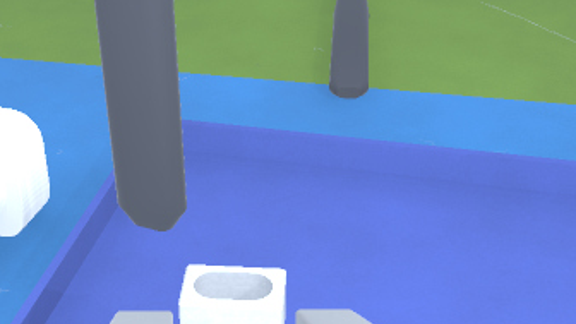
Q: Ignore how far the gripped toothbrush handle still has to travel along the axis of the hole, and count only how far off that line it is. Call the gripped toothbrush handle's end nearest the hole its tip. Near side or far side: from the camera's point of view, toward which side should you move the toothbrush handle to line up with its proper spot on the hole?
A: Near side
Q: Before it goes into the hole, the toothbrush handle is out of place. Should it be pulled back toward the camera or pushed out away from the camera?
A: Pulled back
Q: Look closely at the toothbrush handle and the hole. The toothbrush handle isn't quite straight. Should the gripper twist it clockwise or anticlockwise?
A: anticlockwise
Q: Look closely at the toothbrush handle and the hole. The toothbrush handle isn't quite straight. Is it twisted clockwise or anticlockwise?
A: clockwise
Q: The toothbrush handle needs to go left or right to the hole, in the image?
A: Right
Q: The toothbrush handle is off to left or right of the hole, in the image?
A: Left
